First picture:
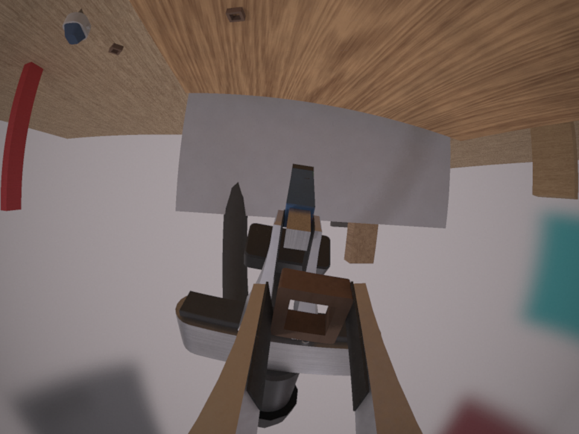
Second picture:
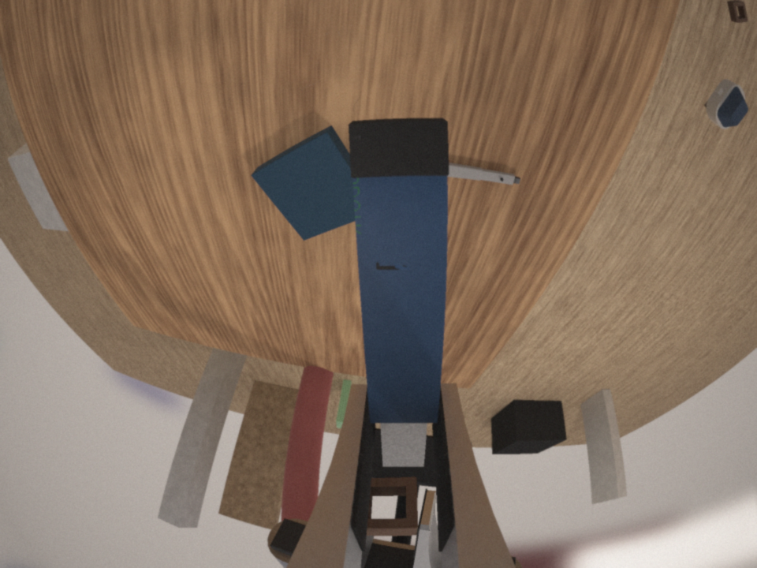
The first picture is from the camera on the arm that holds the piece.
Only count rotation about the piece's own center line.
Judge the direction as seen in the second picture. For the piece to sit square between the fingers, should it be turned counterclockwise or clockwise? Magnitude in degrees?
Clockwise, 12 degrees
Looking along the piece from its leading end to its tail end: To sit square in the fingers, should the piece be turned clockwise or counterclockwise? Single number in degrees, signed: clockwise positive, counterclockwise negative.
12
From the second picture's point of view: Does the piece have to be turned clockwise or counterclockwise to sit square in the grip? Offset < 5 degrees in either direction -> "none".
Clockwise
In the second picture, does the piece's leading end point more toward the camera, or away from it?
Toward
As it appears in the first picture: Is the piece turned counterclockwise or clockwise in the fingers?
Clockwise
